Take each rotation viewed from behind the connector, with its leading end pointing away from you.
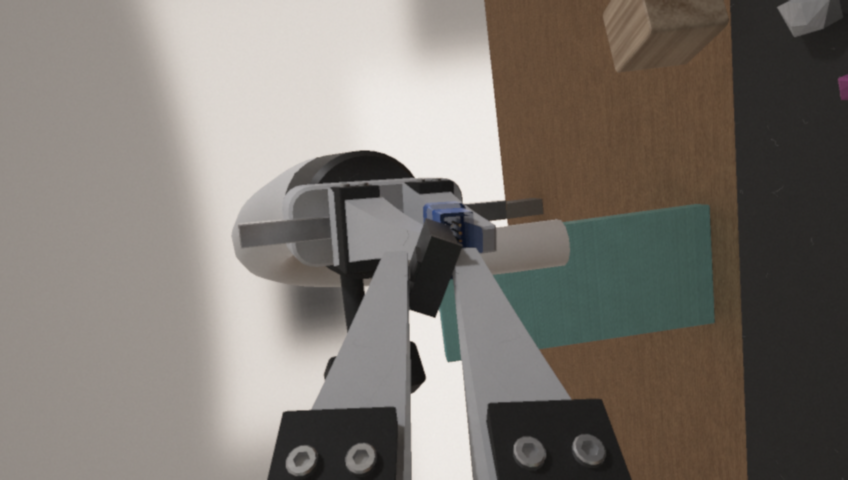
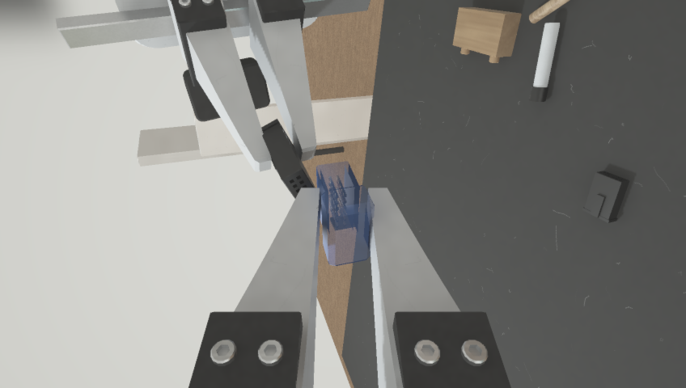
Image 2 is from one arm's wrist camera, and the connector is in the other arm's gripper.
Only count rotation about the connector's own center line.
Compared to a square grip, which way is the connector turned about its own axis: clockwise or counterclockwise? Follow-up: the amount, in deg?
21.6° clockwise
